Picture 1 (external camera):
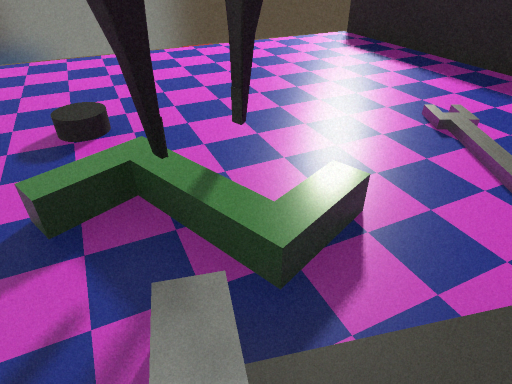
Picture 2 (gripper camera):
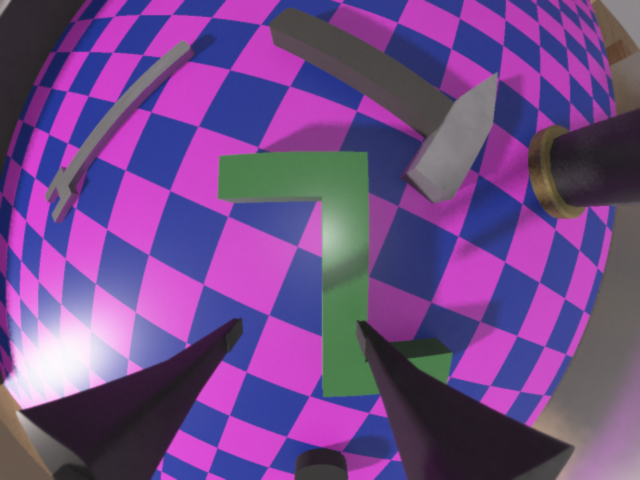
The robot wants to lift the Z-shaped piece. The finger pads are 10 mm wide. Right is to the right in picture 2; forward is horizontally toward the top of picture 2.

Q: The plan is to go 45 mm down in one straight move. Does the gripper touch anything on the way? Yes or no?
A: Yes
